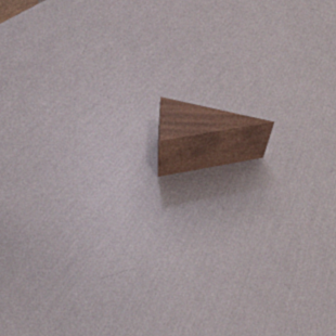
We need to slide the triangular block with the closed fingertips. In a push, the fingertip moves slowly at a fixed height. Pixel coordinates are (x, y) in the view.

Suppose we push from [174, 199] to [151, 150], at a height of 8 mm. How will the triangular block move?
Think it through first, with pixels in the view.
In the view, it goes mostly up.
The center of mass is at [195, 137]. Projected to the push's height, it's at [194, 143].
The push's line passes left of the center of mass.
Pushing up, left of the center of mass, turns it clockwise.
Answer: It slides, and turns clockwise by about 35° (seen from above).
